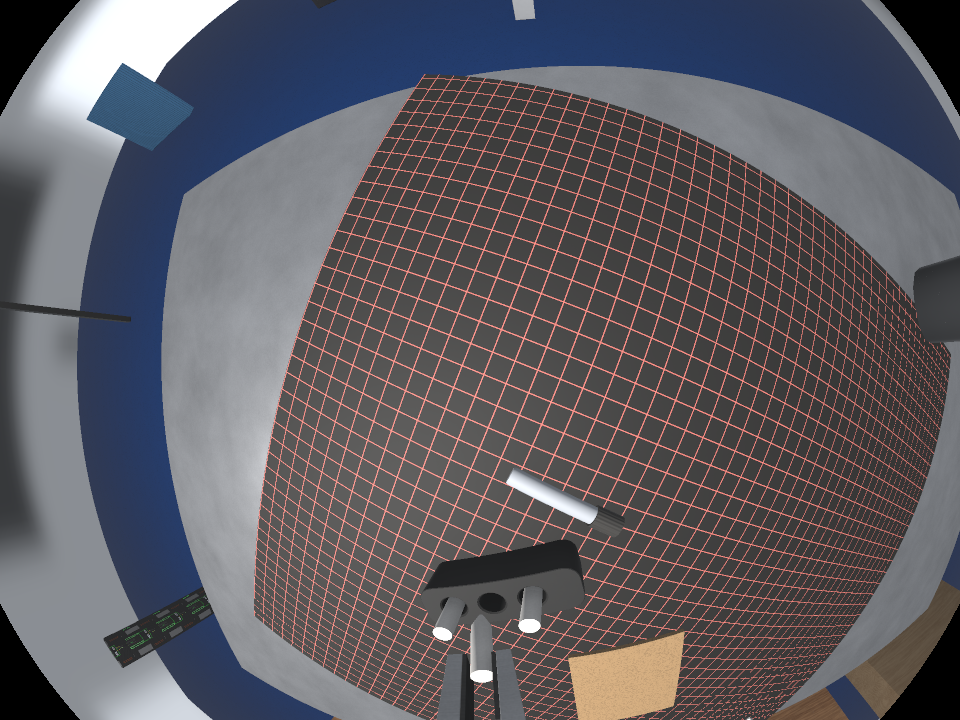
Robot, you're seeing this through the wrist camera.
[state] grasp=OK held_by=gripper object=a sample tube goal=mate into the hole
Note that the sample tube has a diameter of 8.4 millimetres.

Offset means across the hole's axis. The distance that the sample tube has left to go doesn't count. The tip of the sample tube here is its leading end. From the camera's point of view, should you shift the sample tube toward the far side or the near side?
The near side
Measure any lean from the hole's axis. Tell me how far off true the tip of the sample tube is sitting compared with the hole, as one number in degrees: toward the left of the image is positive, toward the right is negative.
12°
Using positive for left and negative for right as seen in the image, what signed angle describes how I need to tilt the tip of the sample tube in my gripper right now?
-12°
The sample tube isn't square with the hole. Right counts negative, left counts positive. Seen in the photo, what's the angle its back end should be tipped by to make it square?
12°
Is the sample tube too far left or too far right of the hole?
left
